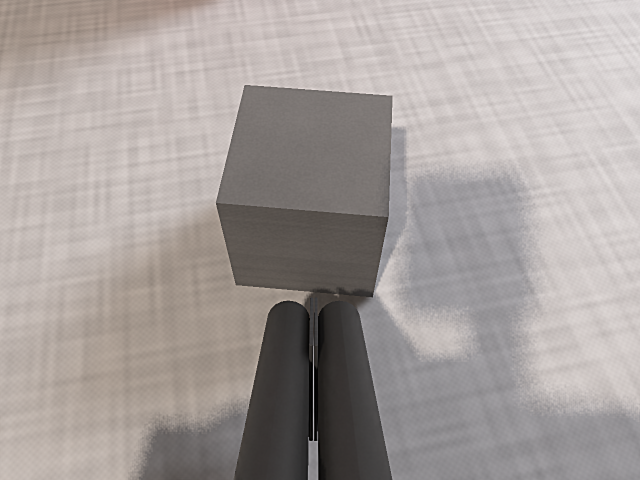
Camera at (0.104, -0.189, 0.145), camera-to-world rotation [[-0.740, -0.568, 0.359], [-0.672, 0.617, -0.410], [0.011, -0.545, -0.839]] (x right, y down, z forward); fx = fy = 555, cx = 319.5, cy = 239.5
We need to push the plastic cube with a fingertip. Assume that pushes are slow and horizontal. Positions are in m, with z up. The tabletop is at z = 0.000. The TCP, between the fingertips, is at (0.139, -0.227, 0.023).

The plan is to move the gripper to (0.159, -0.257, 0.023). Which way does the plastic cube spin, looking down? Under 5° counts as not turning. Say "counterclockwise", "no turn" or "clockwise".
counterclockwise

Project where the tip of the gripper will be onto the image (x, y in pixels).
(334, 215)

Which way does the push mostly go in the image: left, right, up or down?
up

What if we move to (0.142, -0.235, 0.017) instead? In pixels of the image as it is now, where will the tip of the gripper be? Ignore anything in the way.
(325, 318)

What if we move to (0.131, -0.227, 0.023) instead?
(337, 359)

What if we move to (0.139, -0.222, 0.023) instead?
(298, 354)

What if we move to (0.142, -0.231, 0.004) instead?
(314, 348)

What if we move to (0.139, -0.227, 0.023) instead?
(313, 338)
